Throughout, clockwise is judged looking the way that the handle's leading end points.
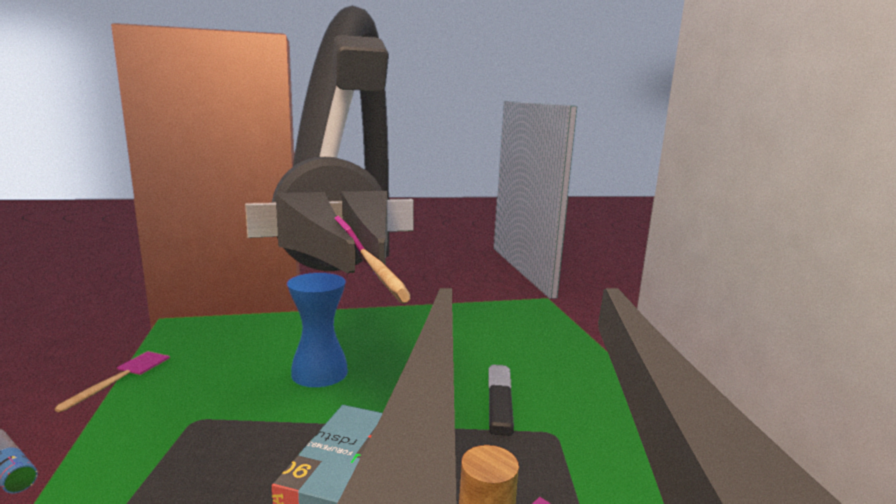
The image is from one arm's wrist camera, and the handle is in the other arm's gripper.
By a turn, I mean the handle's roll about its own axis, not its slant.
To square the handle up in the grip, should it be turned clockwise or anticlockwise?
anticlockwise
